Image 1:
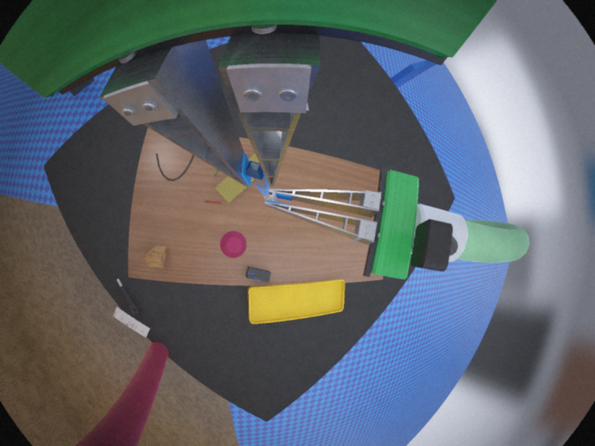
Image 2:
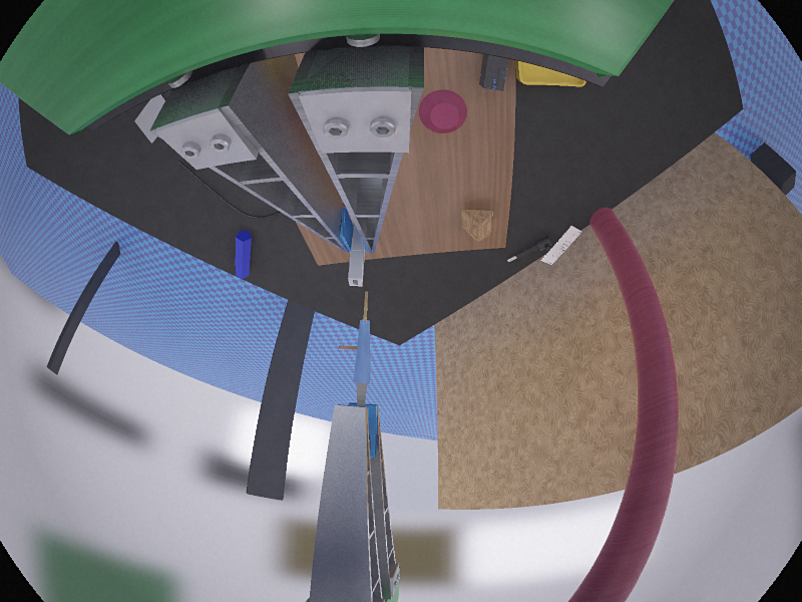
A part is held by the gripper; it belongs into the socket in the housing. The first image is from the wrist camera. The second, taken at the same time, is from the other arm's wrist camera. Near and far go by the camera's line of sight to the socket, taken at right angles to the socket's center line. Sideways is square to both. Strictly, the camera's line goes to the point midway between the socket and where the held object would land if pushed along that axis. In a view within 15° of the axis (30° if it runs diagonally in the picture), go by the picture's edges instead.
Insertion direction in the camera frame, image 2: [0.03, -0.96, 0.28]

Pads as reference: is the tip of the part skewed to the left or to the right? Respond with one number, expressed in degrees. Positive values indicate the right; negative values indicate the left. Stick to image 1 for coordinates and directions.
0
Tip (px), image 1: (267, 197)

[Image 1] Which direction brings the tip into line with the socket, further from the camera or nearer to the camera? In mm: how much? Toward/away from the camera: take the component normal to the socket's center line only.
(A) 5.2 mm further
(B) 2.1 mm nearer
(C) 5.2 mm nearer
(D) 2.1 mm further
A

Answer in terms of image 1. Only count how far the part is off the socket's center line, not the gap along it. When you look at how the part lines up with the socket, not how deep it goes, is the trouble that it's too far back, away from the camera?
No
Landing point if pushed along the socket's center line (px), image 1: (267, 198)

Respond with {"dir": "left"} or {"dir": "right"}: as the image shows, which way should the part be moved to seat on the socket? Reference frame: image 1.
{"dir": "right"}

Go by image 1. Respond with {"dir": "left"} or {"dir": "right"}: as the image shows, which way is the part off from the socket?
{"dir": "left"}
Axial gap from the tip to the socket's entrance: 5.8 mm
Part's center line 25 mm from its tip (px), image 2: (363, 344)
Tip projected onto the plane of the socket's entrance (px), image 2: (367, 282)
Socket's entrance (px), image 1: (268, 192)
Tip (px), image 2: (366, 293)
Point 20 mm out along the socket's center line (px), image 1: (266, 187)

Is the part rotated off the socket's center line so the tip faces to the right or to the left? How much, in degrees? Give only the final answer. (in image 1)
0°

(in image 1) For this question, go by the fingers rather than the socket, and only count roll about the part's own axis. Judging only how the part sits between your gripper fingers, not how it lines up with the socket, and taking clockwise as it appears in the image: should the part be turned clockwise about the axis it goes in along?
No

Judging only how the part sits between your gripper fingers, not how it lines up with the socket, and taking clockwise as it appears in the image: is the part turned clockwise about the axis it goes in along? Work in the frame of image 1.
Yes
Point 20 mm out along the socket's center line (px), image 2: (352, 321)
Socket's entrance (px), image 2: (355, 282)
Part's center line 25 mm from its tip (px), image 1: (264, 190)
